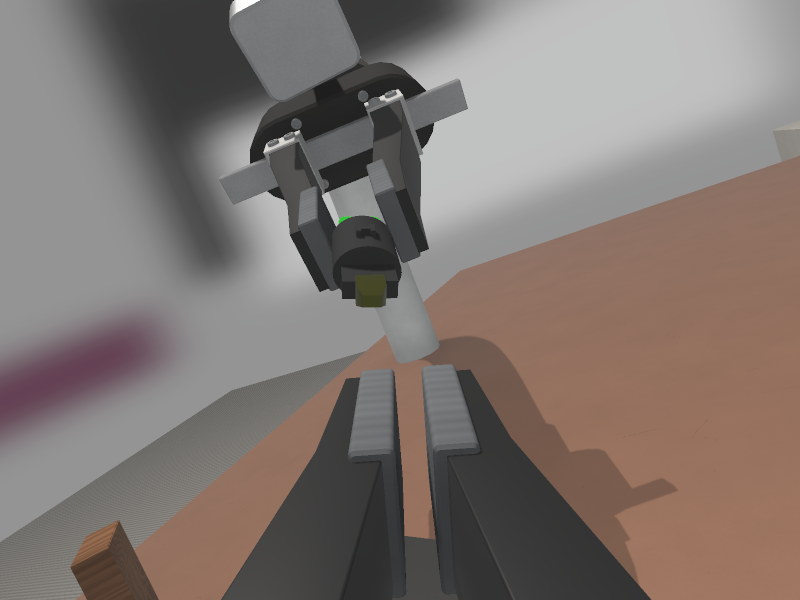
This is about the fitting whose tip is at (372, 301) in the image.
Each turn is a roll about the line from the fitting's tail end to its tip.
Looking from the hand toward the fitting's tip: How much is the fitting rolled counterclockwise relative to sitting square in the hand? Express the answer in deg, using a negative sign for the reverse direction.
23
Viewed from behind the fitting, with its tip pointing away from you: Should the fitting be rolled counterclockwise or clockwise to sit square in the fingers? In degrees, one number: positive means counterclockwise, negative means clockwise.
-23
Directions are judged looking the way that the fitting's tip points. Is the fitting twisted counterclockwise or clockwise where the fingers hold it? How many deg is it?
counterclockwise, 23°
